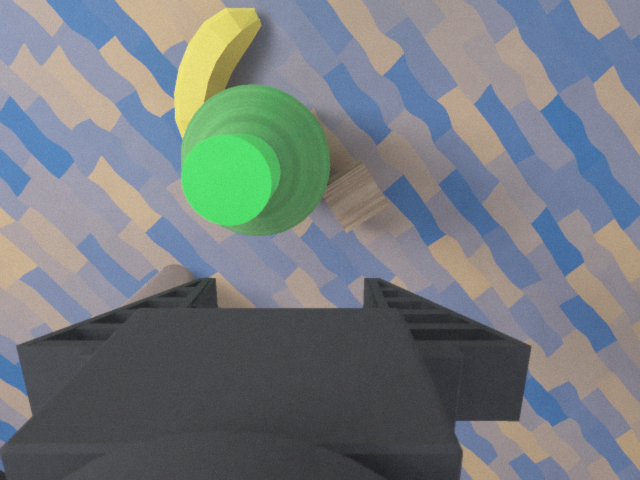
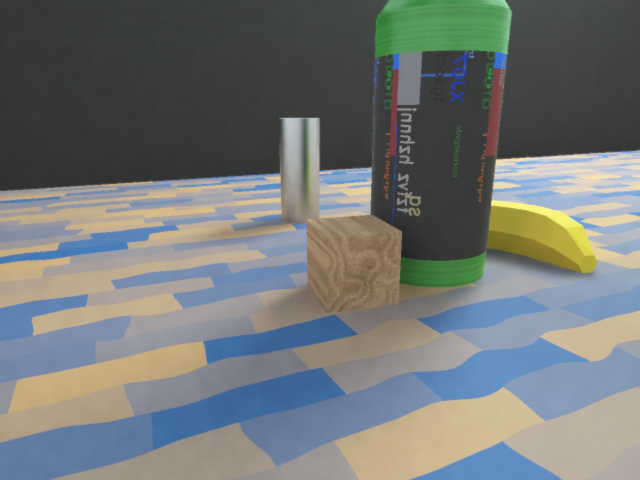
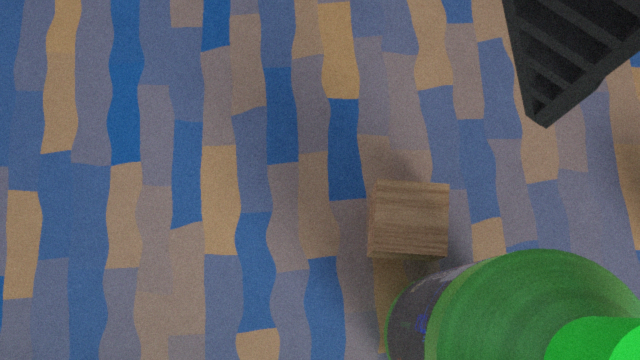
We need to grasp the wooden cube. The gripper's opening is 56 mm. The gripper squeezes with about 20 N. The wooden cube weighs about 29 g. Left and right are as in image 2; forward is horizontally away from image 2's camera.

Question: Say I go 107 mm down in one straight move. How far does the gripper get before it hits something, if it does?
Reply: About 86 mm
